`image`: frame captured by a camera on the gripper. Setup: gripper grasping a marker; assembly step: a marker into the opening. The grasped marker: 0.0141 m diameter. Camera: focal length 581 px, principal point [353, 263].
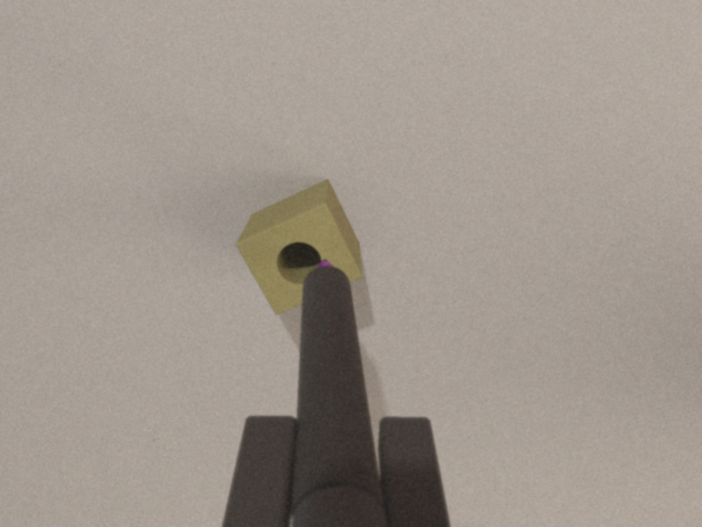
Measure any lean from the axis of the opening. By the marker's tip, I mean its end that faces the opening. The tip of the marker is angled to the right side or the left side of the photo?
It is angled to the left side.
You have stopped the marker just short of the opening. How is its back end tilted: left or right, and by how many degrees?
Right, 3°
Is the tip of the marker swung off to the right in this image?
No.
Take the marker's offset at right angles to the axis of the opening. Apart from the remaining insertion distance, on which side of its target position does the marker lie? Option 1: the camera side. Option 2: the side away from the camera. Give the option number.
1
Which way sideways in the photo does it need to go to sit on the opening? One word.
left
